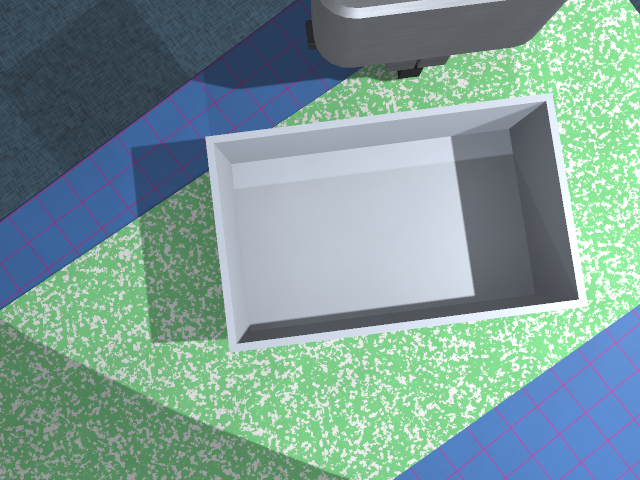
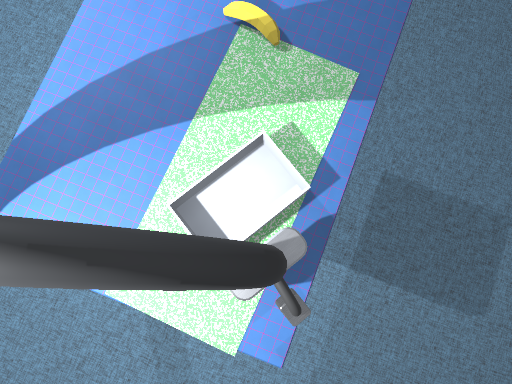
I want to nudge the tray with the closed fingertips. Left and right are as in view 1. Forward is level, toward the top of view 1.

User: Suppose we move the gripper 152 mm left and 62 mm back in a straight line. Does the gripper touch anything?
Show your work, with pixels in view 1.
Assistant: Path of the gripper's tip: [406, 63] to [164, 160]
Height above the table: 8 mm to 8 mm
After 127 mm, a finger hits the tray at [244, 144].
Answer: Yes.
